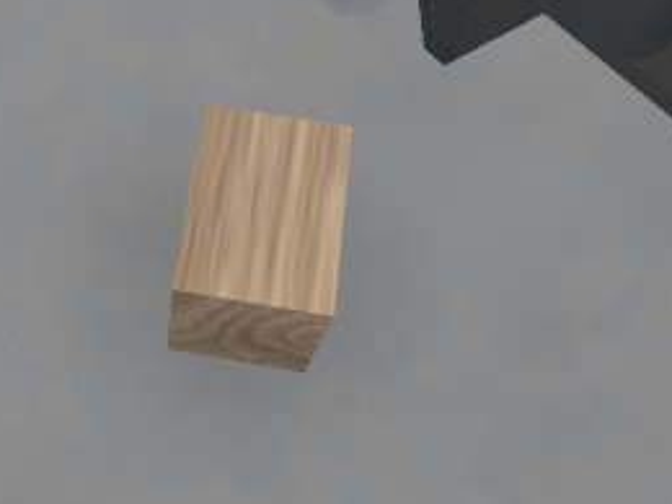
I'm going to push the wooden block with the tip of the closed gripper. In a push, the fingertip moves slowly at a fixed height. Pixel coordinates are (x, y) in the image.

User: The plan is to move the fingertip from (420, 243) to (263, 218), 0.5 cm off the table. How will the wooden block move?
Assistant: It slides, and turns counterclockwise by about 50° (seen from above).
